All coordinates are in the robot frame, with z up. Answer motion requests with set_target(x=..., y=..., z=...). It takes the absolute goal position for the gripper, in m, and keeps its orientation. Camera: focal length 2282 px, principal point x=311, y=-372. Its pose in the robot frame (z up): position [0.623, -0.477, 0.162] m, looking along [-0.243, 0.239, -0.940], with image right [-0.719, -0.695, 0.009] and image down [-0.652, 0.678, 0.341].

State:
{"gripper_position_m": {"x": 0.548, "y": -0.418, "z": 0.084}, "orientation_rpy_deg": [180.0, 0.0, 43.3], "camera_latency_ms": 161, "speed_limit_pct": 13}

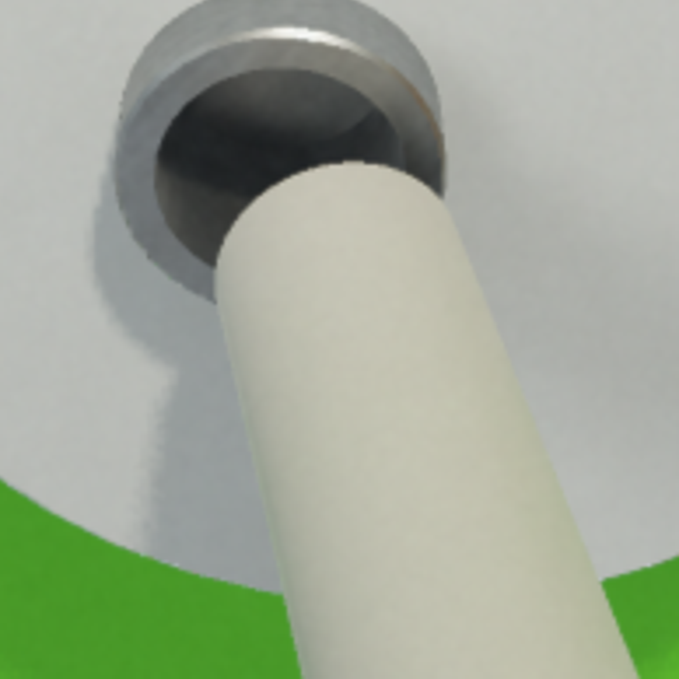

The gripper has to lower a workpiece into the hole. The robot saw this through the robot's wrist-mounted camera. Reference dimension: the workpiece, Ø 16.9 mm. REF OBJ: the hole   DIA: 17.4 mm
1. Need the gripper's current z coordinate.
0.084 m
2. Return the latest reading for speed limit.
13%
